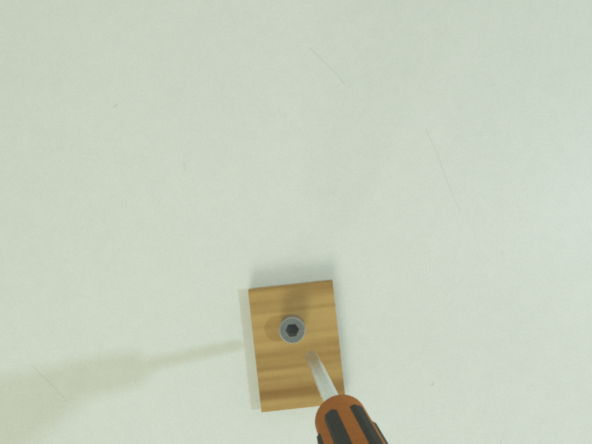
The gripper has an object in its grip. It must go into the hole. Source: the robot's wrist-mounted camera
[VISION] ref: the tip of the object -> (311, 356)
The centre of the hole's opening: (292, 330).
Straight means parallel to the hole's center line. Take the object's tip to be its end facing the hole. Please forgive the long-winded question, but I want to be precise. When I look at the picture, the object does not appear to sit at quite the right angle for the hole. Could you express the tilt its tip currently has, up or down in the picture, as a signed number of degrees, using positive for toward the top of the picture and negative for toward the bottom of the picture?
+4.1°
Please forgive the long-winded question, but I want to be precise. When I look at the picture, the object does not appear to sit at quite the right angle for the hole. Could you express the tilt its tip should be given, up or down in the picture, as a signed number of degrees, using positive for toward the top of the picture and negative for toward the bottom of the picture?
-4.1°
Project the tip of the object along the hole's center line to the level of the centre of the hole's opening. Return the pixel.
(309, 343)
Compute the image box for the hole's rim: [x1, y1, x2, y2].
[285, 324, 299, 337]
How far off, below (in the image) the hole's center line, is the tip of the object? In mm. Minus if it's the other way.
5.0
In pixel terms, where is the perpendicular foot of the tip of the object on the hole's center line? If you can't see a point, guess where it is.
(291, 342)
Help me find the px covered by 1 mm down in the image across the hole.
2.6
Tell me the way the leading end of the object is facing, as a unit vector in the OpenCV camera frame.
[-0.13, -0.08, 0.99]
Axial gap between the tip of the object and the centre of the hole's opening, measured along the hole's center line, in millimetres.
Can't tell exactly from nearly end-on: about 10 to 31 mm. A side view would settle it.
